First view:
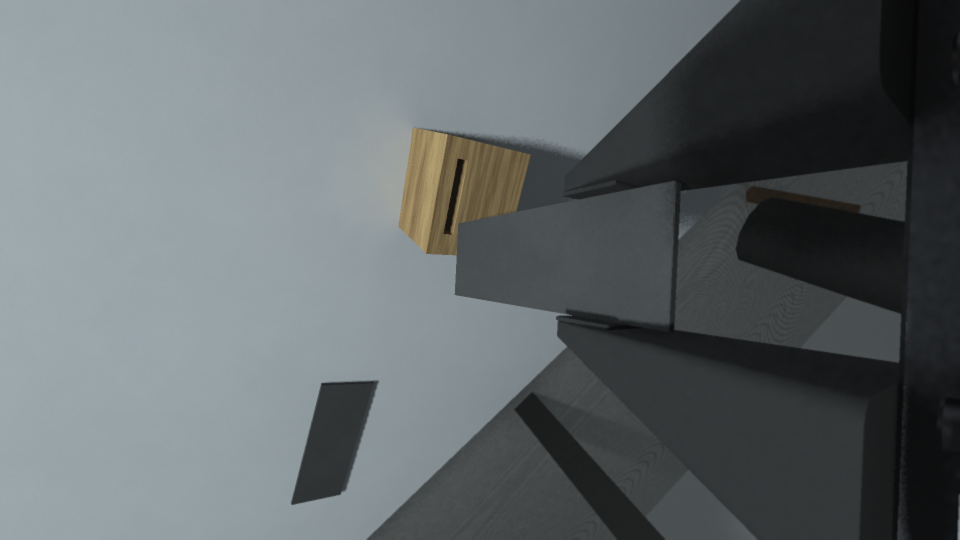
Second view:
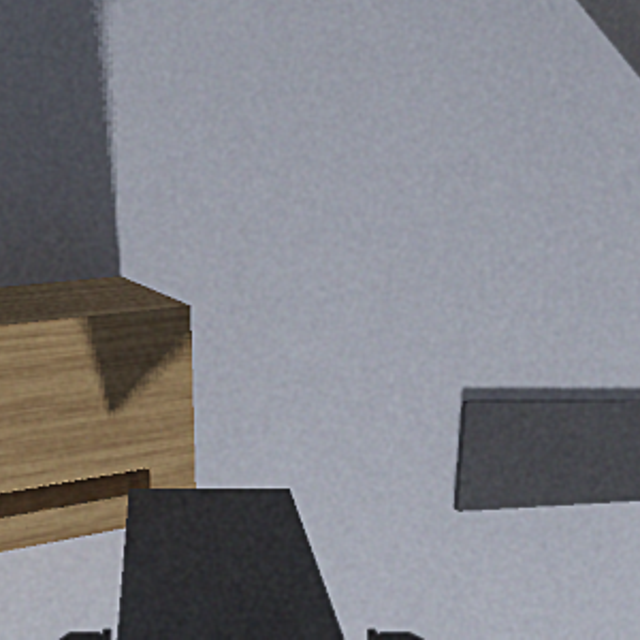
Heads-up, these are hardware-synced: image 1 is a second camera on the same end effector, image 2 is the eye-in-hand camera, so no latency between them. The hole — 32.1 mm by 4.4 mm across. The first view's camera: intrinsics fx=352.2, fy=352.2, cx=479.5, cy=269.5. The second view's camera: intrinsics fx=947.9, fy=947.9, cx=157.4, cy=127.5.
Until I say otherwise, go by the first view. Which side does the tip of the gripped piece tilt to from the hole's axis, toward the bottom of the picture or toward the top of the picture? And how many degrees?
down, 21°

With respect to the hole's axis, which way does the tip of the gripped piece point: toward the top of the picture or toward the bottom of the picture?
down

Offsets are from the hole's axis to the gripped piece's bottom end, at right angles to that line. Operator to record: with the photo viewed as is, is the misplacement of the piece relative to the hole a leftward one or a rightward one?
Leftward

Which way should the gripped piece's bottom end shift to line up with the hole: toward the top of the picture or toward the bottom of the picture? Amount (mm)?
up, 22.4 mm

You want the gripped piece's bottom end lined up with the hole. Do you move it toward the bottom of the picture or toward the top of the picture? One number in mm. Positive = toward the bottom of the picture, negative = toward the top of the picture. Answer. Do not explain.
-22.4

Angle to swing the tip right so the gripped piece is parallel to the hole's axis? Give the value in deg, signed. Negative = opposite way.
5

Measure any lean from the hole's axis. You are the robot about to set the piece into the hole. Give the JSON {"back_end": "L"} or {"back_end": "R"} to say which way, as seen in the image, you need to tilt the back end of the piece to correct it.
{"back_end": "L"}

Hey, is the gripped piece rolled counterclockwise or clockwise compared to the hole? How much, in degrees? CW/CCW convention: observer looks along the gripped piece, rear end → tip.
clockwise, 2°

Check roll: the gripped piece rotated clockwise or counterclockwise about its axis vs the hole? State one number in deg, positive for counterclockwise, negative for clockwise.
-2
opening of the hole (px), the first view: [455, 198]
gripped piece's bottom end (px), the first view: [458, 259]
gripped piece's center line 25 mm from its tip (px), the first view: [491, 258]
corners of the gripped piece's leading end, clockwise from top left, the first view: [458, 223], [462, 223], [459, 295], [454, 295]
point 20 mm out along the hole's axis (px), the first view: [477, 209]
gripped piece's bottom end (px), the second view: [209, 493]
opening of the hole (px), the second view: [71, 493]
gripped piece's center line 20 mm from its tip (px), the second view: [215, 540]
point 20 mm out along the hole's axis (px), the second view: [104, 534]
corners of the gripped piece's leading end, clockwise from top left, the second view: [128, 487], [289, 487], [289, 499], [128, 499]
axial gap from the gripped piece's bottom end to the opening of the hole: 12.7 mm
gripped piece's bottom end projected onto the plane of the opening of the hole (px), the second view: [182, 470]
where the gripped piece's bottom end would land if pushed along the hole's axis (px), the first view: [446, 249]

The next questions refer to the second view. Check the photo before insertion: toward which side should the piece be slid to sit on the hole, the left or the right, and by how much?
The left, 22.9 mm
